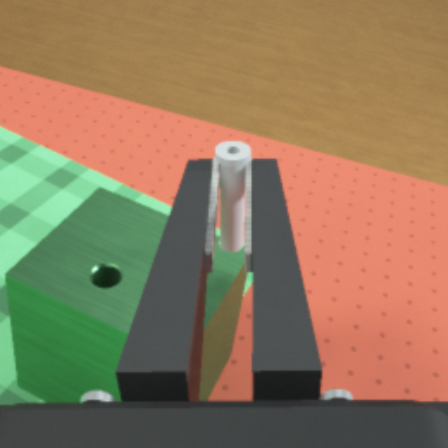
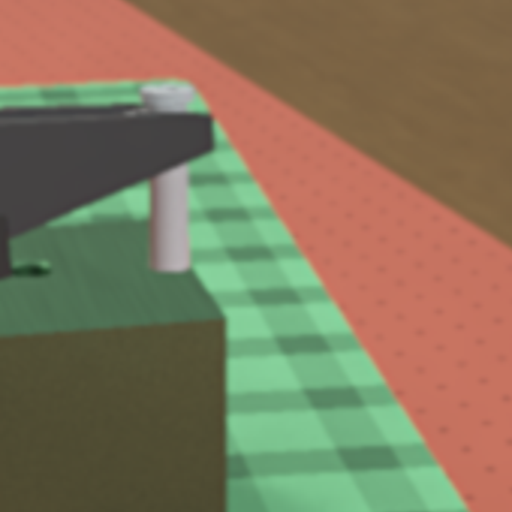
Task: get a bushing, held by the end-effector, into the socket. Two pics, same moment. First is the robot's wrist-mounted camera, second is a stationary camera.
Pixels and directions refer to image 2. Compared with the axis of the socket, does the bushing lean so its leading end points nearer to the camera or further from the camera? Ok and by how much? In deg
Nearer, 7°

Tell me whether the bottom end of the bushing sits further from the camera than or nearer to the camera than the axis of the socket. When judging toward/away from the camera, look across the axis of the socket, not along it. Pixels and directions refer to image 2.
Nearer
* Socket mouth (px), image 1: [106, 275]
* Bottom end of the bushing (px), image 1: [231, 243]
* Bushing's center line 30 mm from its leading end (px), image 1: [233, 151]
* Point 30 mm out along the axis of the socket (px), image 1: [107, 188]
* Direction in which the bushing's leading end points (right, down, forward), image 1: [-0.04, 0.88, 0.46]
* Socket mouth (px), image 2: [30, 269]
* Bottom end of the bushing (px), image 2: [169, 266]
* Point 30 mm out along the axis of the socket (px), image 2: [26, 108]
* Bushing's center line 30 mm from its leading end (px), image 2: [166, 90]
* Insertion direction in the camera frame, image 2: [0.02, 0.97, 0.25]
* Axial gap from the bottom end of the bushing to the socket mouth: 8.5 mm
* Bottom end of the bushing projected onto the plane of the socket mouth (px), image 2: [169, 314]
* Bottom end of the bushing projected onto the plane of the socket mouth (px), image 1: [227, 265]
